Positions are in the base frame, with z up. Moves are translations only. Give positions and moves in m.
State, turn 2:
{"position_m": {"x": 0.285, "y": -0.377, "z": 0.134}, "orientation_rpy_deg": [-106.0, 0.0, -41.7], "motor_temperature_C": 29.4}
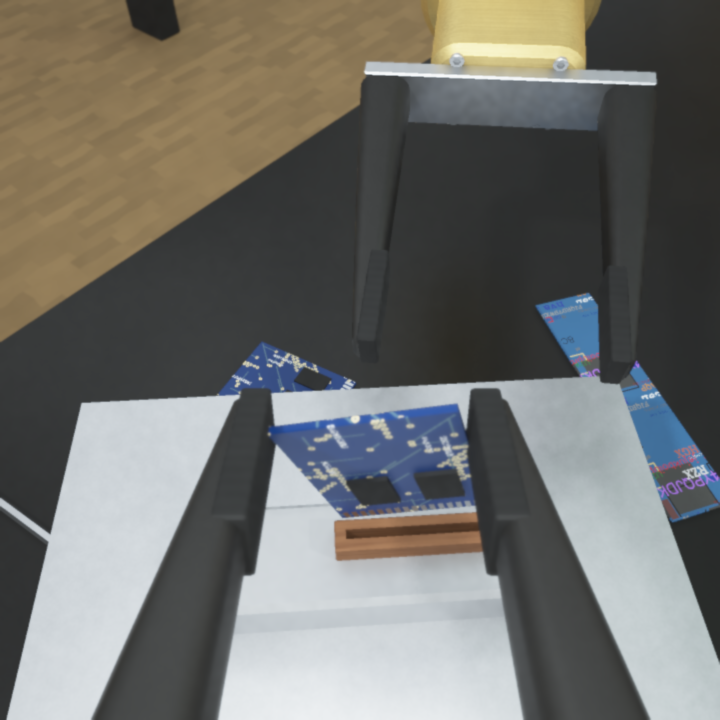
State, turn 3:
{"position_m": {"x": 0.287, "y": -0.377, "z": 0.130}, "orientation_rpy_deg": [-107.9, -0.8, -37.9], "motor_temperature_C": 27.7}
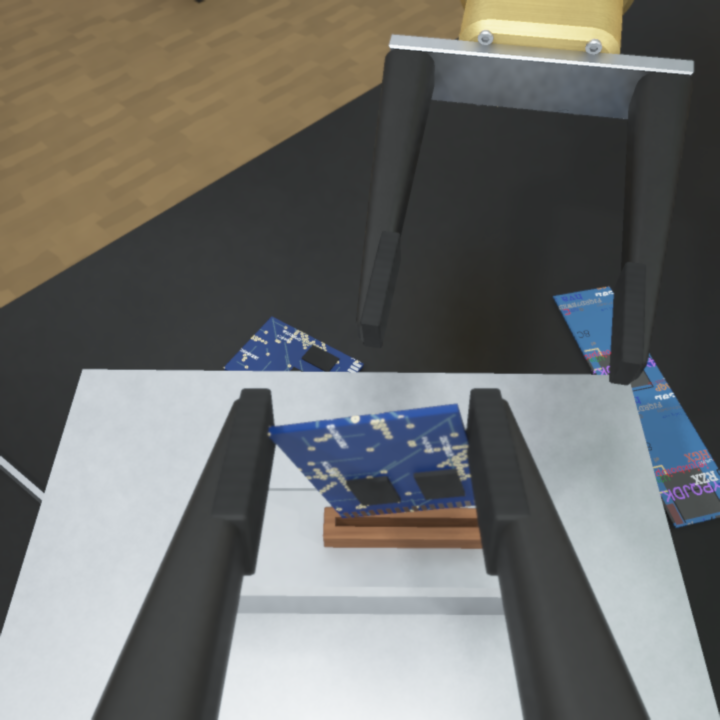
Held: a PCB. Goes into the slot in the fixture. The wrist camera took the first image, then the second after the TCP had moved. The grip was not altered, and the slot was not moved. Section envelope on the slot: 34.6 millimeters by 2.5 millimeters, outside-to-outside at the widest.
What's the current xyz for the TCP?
{"x": 0.287, "y": -0.377, "z": 0.130}
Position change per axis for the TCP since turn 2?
{"x": 0.002, "y": 0.000, "z": -0.004}
